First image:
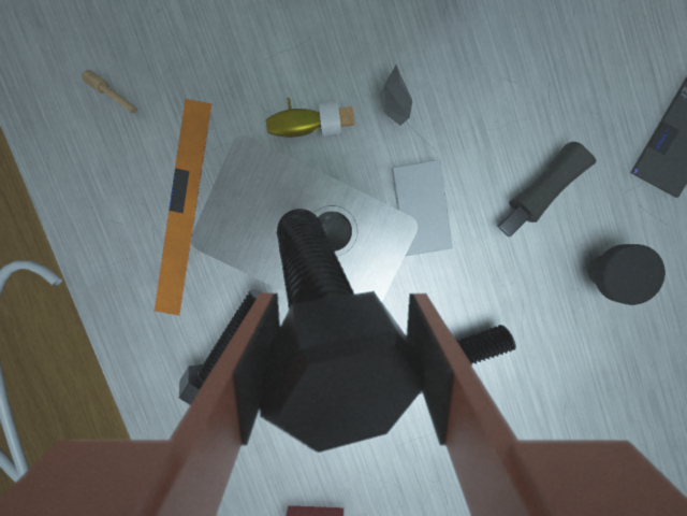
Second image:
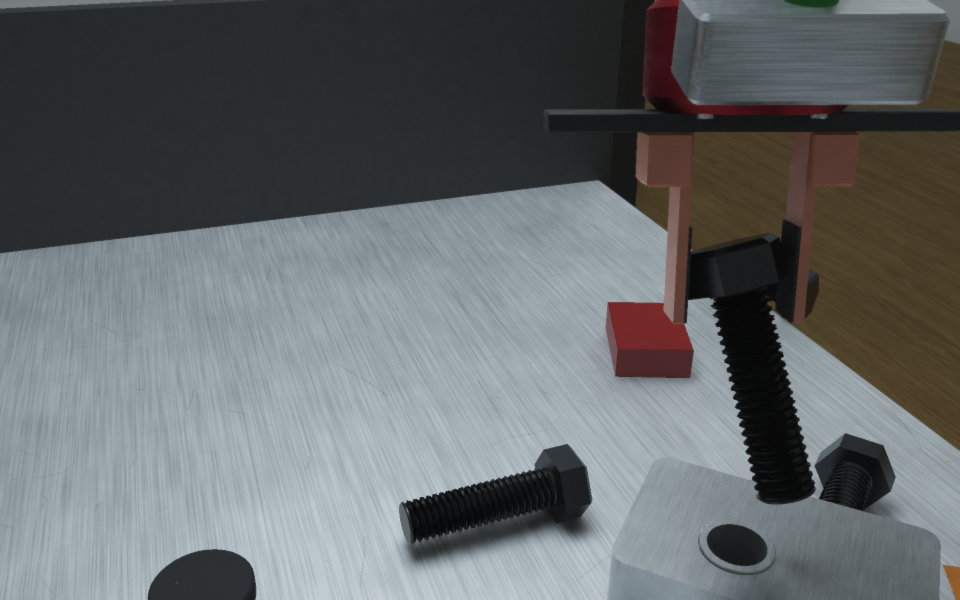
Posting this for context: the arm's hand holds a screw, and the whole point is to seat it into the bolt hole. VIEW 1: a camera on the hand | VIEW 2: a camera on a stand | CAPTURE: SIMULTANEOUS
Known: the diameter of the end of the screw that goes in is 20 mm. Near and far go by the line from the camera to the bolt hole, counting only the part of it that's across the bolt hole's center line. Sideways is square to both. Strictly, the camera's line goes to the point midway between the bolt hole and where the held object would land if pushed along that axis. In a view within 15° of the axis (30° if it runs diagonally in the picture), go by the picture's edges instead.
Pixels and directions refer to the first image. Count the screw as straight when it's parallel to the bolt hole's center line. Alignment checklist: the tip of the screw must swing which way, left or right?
right
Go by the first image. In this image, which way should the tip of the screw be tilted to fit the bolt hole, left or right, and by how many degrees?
Right, 15 degrees
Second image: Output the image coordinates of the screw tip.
(786, 494)
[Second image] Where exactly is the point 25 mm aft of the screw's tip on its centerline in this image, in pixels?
(769, 423)
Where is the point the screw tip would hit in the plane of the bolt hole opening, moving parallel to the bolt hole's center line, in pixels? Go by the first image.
(306, 229)
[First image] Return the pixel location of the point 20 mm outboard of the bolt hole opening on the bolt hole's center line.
(330, 230)
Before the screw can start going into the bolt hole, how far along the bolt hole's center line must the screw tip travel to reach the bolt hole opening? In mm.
23.2 mm
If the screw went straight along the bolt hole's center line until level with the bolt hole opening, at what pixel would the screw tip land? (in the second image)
(775, 546)
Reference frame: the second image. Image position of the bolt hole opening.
(736, 544)
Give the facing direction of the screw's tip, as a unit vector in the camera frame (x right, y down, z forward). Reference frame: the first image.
[-0.24, -0.48, 0.84]
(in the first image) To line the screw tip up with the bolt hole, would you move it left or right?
right
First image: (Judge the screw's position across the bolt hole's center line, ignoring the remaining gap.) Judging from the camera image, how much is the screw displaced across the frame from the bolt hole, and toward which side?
13.4 mm toward the left
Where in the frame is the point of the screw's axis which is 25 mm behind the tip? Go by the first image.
(307, 255)
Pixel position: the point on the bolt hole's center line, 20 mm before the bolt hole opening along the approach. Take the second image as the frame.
(745, 500)
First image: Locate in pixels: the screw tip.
(299, 228)
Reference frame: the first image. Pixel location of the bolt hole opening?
(332, 231)
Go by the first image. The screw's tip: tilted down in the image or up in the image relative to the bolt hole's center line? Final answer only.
up
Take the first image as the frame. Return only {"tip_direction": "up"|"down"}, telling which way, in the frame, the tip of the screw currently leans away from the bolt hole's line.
{"tip_direction": "up"}
